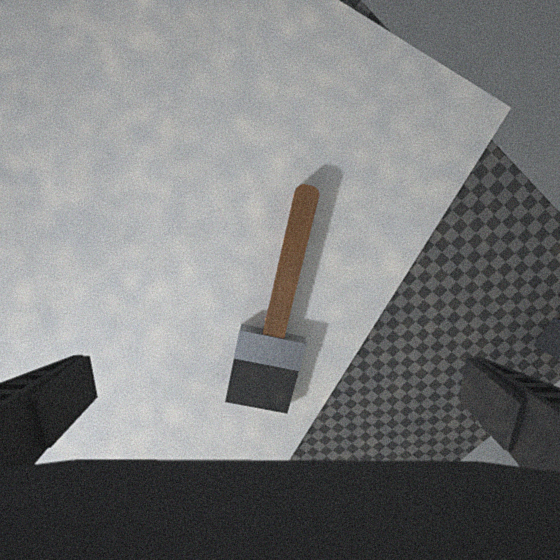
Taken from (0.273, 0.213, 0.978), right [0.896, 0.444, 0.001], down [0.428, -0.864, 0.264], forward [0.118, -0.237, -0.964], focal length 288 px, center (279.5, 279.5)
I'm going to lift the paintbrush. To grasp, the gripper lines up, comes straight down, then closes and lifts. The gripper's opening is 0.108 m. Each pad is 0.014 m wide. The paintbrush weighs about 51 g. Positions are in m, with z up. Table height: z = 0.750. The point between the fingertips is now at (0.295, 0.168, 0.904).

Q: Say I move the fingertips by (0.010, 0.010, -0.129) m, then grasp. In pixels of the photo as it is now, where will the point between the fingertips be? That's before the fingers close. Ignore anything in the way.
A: (297, 266)

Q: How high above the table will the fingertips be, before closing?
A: 0.024 m

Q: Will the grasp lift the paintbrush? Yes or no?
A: No
